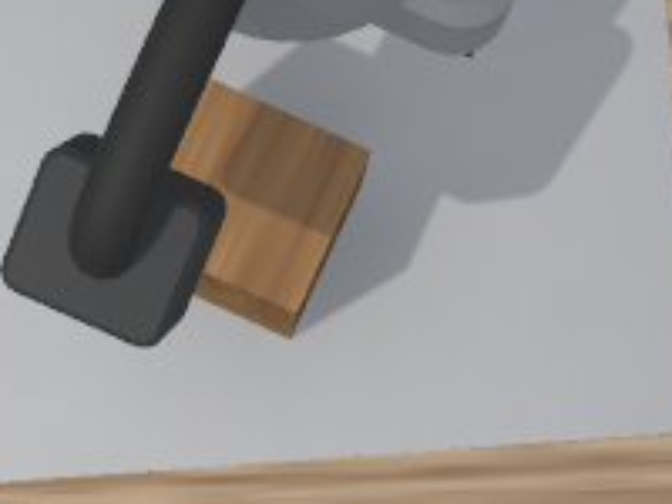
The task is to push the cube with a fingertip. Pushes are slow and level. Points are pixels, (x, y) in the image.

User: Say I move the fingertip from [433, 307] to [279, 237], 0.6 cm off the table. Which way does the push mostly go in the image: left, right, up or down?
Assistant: left

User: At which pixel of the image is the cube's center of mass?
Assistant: [249, 211]

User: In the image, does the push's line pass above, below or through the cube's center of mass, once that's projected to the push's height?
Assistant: Through it

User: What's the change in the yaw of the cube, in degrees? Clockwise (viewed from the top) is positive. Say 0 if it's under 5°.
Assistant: 0
